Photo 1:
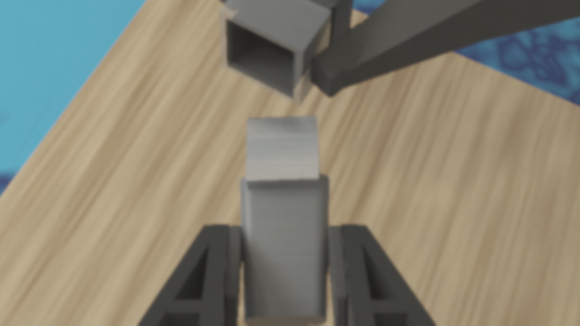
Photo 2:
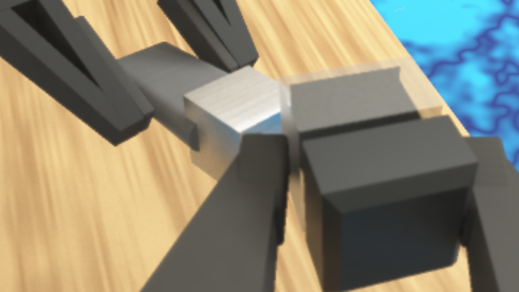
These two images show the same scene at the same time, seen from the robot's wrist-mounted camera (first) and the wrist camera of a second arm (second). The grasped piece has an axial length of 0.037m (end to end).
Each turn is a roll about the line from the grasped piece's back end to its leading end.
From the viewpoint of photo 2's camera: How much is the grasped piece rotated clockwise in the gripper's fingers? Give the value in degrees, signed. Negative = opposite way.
4
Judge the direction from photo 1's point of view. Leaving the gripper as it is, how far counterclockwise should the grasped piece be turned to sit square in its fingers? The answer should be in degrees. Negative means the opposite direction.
-4
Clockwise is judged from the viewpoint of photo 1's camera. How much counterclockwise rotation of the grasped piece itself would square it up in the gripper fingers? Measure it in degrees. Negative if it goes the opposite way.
-4
